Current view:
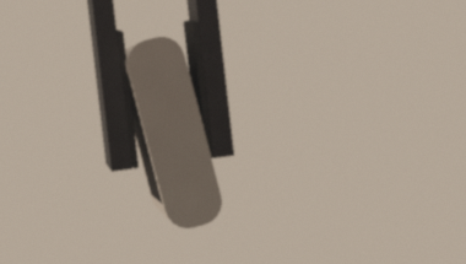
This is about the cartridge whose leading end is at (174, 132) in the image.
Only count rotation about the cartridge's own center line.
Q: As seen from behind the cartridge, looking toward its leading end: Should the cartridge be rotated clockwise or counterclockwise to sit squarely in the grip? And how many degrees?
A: counterclockwise, 7.8°
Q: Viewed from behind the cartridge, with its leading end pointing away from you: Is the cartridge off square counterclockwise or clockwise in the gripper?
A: clockwise
